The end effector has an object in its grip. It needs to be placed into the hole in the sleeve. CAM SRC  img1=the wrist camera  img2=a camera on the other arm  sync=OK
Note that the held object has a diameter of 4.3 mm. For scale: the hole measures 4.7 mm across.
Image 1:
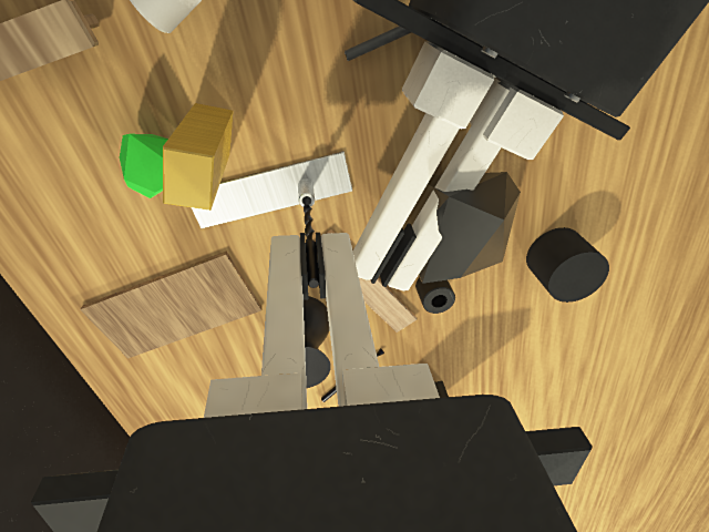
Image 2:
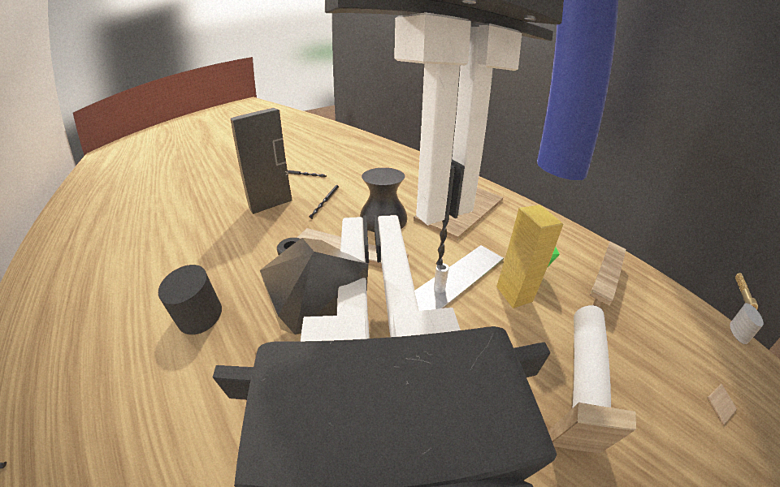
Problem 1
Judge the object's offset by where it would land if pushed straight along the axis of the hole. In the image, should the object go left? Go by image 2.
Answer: No
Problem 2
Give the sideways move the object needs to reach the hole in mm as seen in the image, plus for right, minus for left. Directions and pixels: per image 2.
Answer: +2 mm
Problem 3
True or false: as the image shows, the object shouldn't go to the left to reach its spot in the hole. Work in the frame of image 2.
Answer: True
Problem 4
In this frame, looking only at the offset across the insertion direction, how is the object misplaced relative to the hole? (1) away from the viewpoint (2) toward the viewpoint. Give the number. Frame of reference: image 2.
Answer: 1
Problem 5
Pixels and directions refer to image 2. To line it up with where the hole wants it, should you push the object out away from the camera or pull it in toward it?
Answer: Pull in
